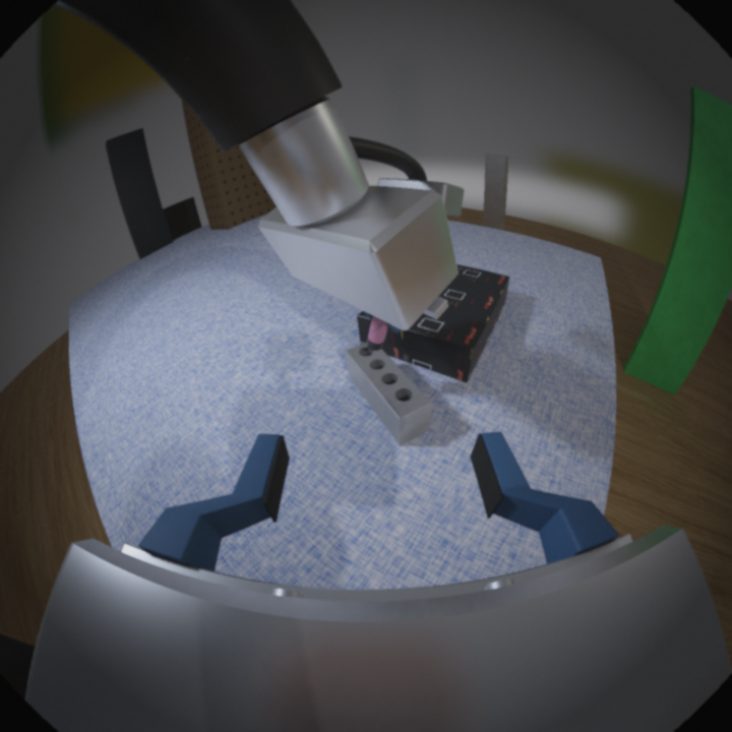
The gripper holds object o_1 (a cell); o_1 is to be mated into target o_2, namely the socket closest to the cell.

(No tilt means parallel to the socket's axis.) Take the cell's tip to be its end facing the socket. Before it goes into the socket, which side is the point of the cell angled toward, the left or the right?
It's angled toward the left.
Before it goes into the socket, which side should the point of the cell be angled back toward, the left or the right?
It should be angled back toward the right.
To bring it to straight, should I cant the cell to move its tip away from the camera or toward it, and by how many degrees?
Tip toward the camera, 12°
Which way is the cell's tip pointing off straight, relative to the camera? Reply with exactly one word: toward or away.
away
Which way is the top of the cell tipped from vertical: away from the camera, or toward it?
toward
